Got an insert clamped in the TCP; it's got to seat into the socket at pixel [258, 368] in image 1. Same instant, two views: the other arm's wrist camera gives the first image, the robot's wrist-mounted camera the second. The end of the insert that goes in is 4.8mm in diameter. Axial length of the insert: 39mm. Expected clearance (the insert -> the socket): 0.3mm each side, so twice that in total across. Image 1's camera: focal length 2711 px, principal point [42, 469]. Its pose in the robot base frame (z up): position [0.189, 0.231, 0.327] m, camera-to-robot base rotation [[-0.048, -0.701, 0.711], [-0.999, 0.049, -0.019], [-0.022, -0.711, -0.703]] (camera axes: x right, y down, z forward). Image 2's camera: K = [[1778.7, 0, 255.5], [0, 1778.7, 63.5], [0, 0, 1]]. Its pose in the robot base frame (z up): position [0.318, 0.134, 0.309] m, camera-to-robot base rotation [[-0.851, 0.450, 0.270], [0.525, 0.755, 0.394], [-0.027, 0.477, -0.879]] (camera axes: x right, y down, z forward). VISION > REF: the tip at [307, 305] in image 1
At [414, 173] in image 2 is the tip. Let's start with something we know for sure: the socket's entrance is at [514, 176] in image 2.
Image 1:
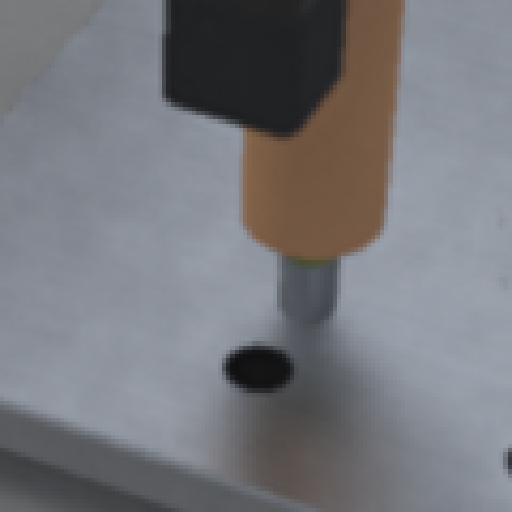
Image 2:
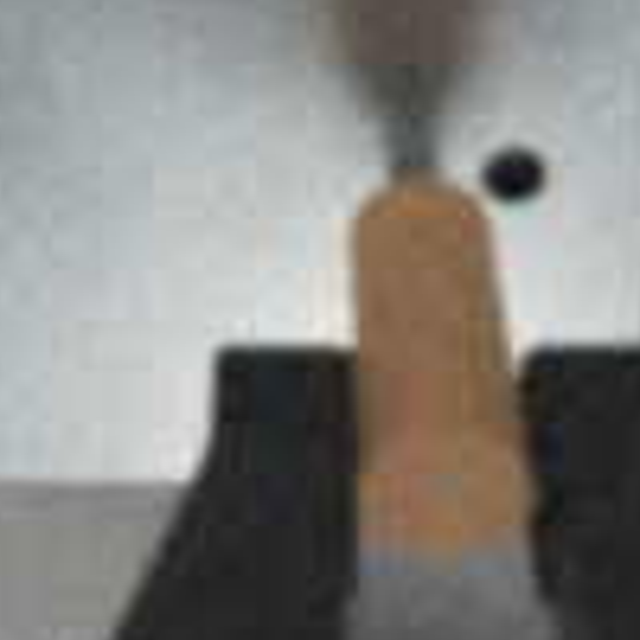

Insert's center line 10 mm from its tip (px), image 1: [313, 208]
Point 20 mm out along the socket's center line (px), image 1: [268, 165]
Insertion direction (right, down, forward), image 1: [0.02, 0.71, 0.70]
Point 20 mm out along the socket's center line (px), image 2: [542, 322]
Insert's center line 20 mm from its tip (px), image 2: [428, 318]
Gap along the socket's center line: 0.01 cm
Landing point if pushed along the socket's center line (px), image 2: [414, 172]
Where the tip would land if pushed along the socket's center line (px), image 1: [307, 307]

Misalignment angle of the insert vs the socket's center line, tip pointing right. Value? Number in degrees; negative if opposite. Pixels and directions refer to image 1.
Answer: 0

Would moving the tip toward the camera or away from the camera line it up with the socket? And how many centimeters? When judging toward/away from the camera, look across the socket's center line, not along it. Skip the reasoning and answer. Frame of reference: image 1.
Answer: 0.75 cm toward

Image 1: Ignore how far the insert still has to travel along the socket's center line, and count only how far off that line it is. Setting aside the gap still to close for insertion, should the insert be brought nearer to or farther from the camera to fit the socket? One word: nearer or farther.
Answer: nearer
